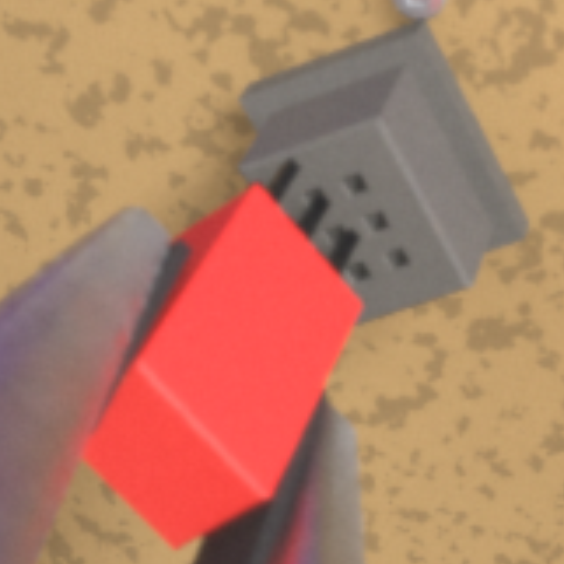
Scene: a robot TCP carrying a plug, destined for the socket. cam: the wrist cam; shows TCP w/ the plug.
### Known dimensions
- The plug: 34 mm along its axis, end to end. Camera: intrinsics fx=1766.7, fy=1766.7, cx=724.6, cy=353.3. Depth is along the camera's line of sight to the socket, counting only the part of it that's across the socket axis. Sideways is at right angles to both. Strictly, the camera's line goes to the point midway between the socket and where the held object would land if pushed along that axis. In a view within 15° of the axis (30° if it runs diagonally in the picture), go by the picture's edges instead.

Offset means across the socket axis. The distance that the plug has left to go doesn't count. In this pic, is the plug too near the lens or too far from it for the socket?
Too near

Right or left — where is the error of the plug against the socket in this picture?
Left

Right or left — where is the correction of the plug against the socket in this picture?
Right

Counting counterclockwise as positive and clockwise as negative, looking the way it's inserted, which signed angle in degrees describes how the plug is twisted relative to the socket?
12°

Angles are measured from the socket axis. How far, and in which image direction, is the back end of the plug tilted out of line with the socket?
2° to the left
